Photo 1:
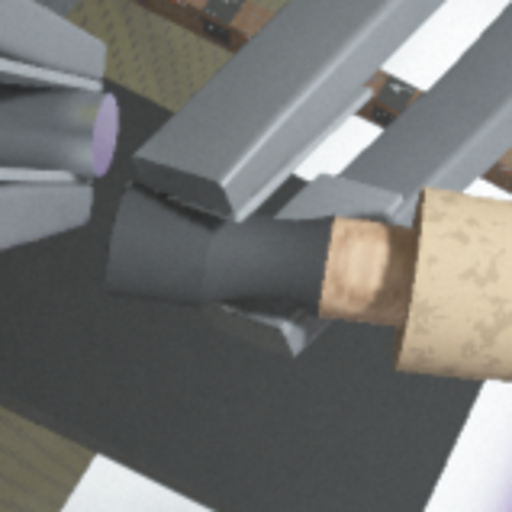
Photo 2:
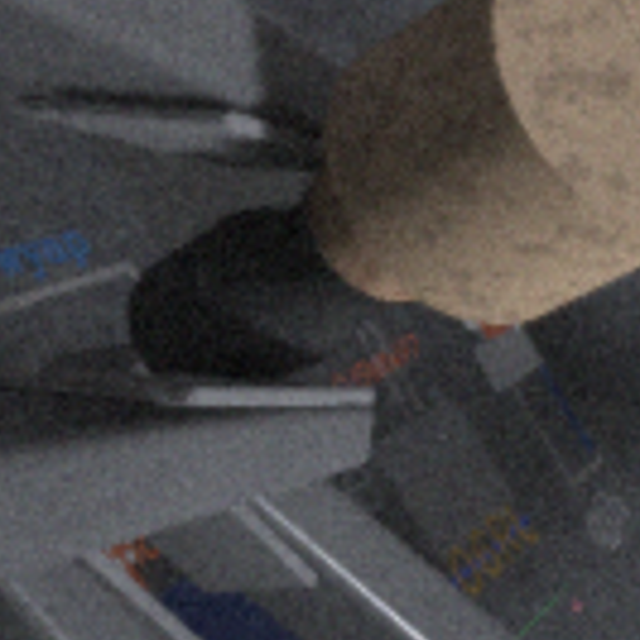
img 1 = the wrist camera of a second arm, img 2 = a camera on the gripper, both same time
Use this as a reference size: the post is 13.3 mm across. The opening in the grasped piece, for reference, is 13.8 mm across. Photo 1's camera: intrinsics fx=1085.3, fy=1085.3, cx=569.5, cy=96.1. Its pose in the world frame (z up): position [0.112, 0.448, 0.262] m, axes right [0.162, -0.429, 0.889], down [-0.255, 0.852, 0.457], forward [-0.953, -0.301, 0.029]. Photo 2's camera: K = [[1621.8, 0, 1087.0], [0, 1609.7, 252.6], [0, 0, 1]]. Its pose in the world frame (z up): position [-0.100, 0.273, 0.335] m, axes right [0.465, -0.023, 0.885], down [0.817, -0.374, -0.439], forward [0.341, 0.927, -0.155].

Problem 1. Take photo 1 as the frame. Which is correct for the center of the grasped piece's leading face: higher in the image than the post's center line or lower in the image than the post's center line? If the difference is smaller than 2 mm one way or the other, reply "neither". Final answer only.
lower
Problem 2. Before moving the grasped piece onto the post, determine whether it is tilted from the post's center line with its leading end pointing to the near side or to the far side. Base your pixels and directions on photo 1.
near side
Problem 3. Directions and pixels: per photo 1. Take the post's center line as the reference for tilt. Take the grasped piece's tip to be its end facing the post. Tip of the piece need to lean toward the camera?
No
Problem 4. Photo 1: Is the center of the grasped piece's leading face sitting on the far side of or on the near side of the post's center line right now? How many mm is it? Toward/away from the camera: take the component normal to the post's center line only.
far side, 5 mm
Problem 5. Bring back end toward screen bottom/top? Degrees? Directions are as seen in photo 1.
Toward screen top, 3°
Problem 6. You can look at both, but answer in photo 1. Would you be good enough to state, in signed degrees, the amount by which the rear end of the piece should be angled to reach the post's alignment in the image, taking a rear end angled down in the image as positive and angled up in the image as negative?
-3°
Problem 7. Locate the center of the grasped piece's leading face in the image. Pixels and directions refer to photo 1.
(120, 238)
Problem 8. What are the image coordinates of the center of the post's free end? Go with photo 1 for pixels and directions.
(105, 135)
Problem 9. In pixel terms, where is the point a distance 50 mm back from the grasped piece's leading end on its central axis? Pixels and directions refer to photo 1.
(422, 278)
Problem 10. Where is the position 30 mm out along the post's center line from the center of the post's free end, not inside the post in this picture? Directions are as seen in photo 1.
(295, 154)
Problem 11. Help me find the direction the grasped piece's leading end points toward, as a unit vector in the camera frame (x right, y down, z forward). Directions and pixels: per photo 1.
[-0.97, -0.16, -0.19]
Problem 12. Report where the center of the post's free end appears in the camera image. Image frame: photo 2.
(135, 466)
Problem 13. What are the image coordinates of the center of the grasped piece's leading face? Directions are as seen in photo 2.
(209, 327)
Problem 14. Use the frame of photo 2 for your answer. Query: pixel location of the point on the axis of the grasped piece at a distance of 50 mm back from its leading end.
(483, 170)
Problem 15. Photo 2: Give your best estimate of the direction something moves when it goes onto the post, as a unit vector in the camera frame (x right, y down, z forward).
[-0.83, 0.27, 0.49]
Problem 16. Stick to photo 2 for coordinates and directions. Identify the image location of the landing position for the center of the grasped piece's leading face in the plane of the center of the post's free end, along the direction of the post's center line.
(193, 334)
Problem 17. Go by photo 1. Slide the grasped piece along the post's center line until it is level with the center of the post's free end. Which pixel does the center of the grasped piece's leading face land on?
(99, 236)
